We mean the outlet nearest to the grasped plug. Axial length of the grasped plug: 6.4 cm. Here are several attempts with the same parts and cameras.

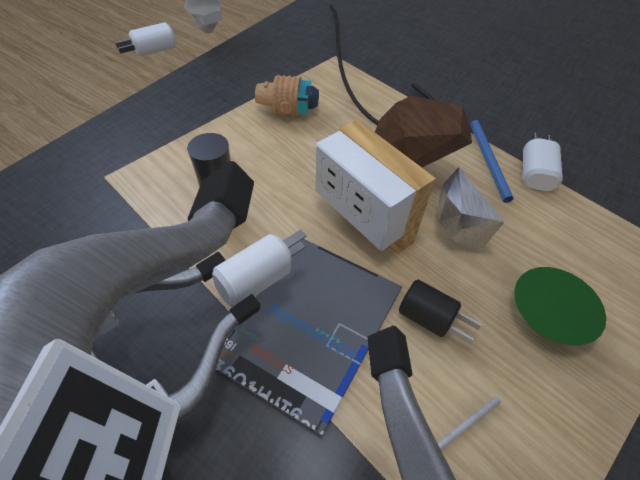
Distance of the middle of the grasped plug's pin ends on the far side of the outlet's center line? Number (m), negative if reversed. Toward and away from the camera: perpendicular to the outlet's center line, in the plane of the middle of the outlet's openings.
0.0056

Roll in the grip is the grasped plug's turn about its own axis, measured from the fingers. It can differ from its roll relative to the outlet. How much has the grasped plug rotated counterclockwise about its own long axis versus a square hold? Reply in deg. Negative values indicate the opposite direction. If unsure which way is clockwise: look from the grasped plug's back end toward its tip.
9.8
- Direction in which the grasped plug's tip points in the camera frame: [0.76, -0.50, 0.43]

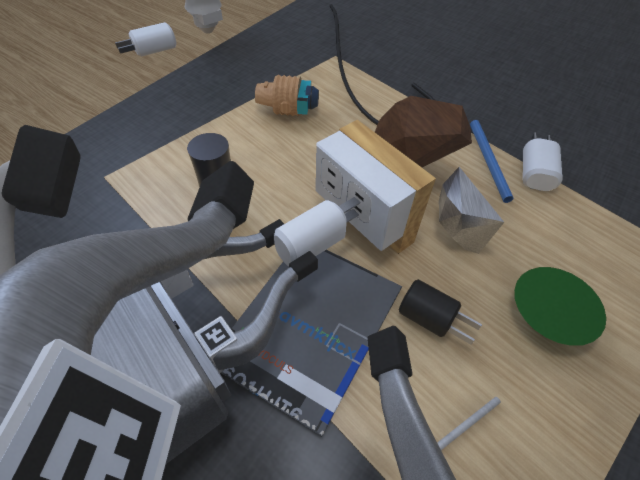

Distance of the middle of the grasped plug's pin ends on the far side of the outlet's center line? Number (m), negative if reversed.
0.0025

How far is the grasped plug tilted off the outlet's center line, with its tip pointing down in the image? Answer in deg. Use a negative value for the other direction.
0.8

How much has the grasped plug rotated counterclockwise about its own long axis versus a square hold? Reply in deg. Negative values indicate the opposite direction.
0.0
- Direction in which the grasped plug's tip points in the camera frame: [0.79, -0.49, 0.38]

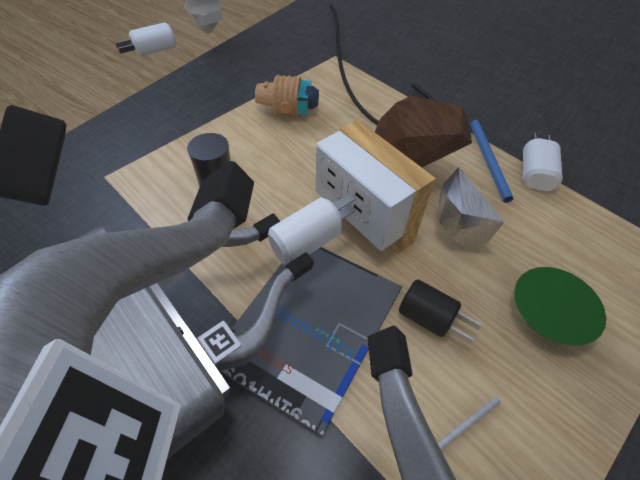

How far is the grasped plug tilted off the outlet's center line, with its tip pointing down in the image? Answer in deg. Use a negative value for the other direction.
0.0

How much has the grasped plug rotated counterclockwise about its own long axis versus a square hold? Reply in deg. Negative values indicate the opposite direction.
12.2
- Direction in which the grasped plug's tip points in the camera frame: [0.81, -0.52, 0.29]

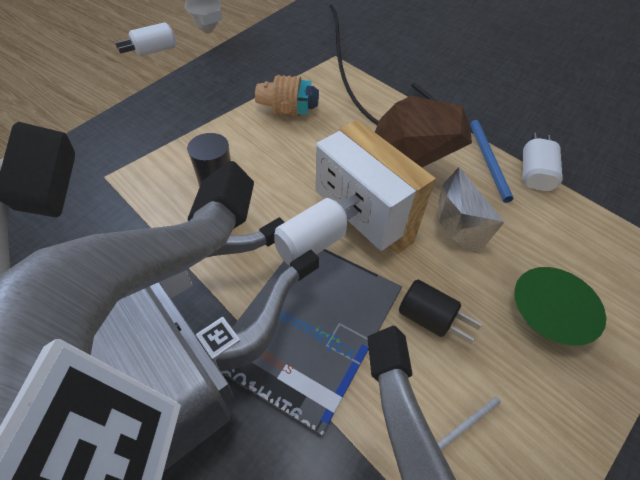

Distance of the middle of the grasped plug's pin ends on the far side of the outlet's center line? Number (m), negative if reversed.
0.0000

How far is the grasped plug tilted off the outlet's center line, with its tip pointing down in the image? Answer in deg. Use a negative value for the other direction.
0.0

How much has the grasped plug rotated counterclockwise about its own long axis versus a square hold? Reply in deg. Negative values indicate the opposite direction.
0.0
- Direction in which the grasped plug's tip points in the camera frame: [0.77, -0.50, 0.39]

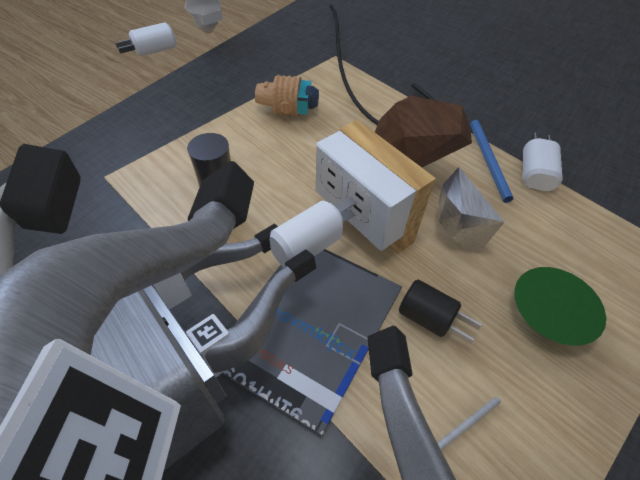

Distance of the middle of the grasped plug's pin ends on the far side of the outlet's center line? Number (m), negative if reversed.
0.0000

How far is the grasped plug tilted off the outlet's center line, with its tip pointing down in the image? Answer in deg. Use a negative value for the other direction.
-0.1

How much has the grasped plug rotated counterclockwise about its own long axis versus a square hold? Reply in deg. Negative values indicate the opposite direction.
-13.2
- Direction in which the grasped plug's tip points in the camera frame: [0.77, -0.50, 0.39]

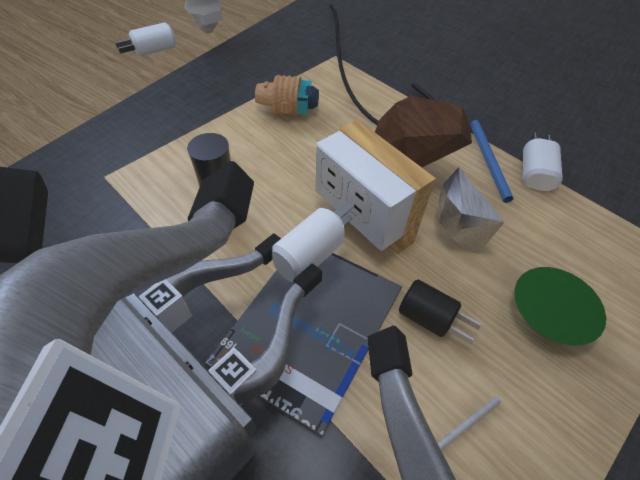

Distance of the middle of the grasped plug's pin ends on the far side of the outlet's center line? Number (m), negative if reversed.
-0.0041

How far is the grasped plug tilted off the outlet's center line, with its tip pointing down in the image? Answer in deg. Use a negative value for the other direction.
-7.1

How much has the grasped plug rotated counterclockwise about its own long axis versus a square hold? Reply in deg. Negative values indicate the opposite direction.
0.0
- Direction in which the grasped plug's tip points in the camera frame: [0.68, -0.58, 0.45]
